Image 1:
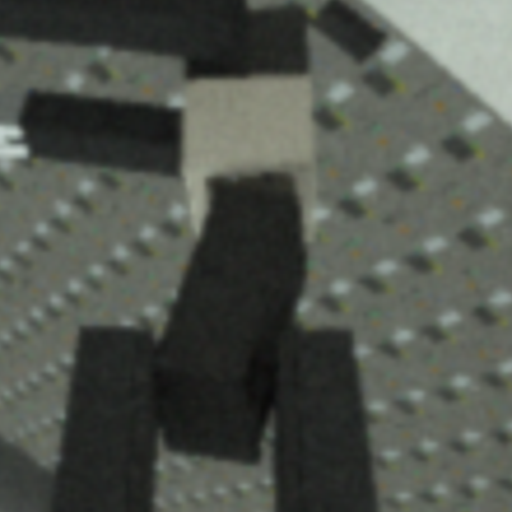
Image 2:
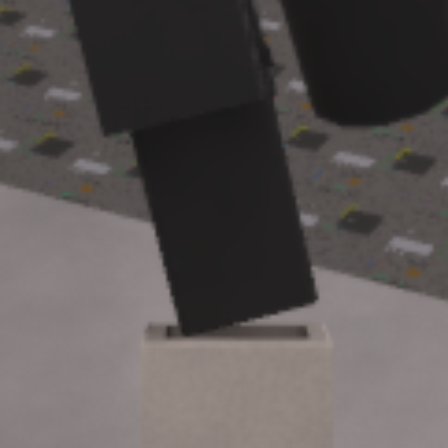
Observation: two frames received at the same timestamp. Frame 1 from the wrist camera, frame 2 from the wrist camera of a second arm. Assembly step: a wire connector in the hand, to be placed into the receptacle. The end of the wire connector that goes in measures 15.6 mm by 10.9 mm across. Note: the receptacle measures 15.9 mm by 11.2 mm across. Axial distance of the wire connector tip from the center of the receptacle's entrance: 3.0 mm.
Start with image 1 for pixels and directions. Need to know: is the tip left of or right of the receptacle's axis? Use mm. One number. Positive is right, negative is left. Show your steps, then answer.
Tip at (263, 230), receptacle at (252, 206)
Gap along the axis ≈ 3.0 mm
Pushed straight in, it lands at (262, 209)
Its miss has a component of 10.0 px right
Scale that way ≈ 7.84 px/mm
Offset = 10.0 / 7.84 = 1.3 mm
Final answer: +1.3

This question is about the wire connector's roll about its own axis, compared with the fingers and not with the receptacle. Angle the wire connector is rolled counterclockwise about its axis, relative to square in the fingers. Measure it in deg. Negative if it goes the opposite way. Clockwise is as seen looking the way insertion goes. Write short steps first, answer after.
Across its tip, its midline runs from (222, 225) to (305, 234)
Square in the fingers, that would run from (221, 221) to (305, 238)
So it's rolled about 8° counterclockwise
Final answer: +8

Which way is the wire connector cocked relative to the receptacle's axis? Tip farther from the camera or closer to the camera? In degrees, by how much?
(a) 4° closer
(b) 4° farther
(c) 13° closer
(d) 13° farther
d

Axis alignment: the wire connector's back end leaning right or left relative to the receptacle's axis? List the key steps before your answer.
Tip at (263, 230)
20 mm back along its center line: (223, 354)
If it were straight, that would be at (266, 376)
The difference has a component of 42.9 px left
At about 8.46 px/mm, that's 42.9 / 8.46 = 5.1 mm
Its back end leans asin(5.1 / 20) = 15° that way, so its tip points right
Final answer: Left

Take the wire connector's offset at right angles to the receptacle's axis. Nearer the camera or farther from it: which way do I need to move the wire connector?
Nearer the camera.

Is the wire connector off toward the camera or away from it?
away

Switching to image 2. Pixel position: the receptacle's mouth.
(236, 332)

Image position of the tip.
(245, 304)

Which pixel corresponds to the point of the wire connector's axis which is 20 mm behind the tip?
(205, 137)

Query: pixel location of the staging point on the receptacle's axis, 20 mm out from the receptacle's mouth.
(236, 153)

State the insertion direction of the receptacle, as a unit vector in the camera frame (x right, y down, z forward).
[0.00, 1.00, 0.06]

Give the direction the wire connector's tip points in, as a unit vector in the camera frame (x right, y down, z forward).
[0.22, 0.93, 0.30]

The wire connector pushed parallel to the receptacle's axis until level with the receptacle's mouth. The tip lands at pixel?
(245, 330)

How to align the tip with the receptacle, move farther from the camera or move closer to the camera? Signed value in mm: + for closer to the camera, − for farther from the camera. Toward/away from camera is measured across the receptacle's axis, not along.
+1.3

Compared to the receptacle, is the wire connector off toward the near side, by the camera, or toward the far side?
Toward the far side, 1.3 mm.
